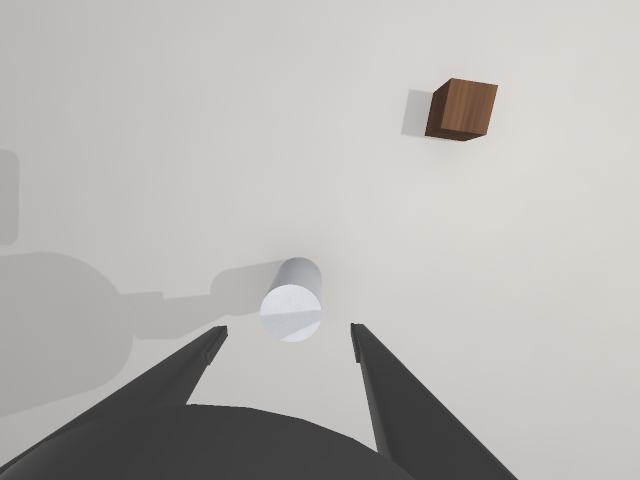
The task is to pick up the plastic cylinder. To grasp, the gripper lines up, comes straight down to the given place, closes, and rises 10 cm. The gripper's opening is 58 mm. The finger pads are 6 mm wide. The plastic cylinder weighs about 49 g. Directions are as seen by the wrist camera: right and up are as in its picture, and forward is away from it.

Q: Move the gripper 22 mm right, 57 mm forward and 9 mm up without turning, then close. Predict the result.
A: A finger hits the plastic cylinder on the way in.

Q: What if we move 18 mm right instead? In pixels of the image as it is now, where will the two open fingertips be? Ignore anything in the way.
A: (264, 330) and (387, 328)

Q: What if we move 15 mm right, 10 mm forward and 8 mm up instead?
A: (264, 308) and (378, 306)
